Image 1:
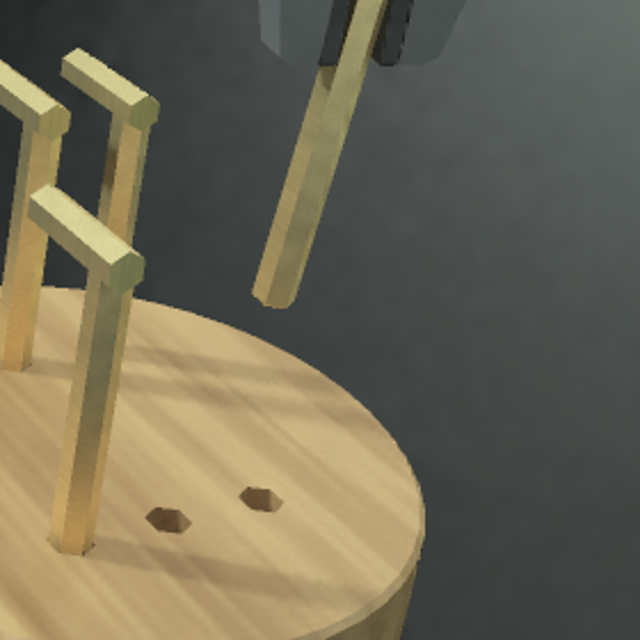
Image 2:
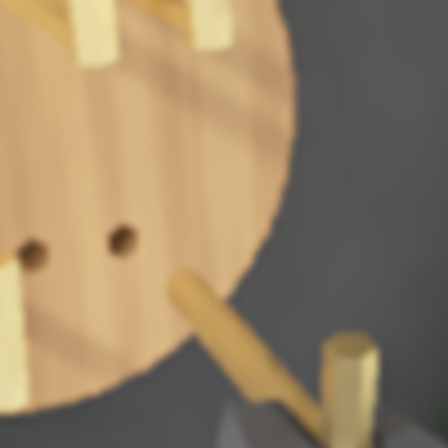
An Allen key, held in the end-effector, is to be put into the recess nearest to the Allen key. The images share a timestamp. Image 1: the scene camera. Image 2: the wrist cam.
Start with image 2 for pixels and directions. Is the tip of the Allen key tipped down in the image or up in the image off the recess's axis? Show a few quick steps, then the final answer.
Tip at (181,285)
20 mm back along its center line: (255,369)
If it were straight, that would be at (249,354)
The difference has a component of 16.1 px down in the image
At about 9.05 px/mm, that's 16.1 / 9.05 = 1.8 mm
Its tail end leans asin(1.8 / 20) = 5° that way, so its tip points up in the image
Final answer: Up
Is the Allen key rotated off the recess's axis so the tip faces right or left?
Left
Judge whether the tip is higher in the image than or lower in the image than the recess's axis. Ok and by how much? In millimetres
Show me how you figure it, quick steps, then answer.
Tip at (181,285), recess at (123,241)
Gap along the axis ≈ 24.5 mm
Pushed straight in, it lands at (114,219)
Its miss has a component of 22.2 px up in the image
Scale that way ≈ 7.27 px/mm
Offset = 22.2 / 7.27 = 3.1 mm
Final answer: 3.1 mm higher
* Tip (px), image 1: (272,298)
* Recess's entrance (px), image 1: (261,499)
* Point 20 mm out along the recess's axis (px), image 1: (291,347)
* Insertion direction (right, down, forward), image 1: [-0.10, 0.92, 0.37]
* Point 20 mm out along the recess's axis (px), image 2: (177,296)
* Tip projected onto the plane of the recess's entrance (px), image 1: (236,485)
